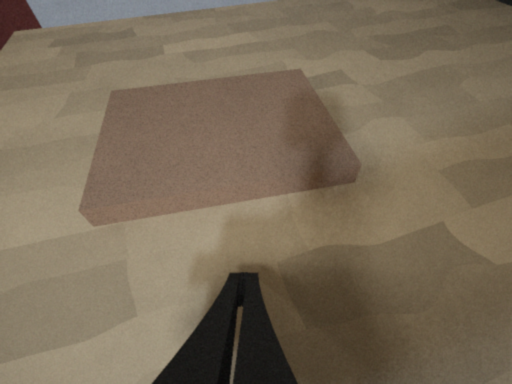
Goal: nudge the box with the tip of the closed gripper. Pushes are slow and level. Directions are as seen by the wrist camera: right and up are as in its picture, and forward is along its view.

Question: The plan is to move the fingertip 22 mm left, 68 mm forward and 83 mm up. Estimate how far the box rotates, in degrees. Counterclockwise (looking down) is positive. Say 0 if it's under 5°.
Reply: 0

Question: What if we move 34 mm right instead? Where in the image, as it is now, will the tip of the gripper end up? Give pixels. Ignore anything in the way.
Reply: [303, 276]

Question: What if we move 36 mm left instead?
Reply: [181, 276]

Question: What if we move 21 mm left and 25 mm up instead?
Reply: [207, 233]
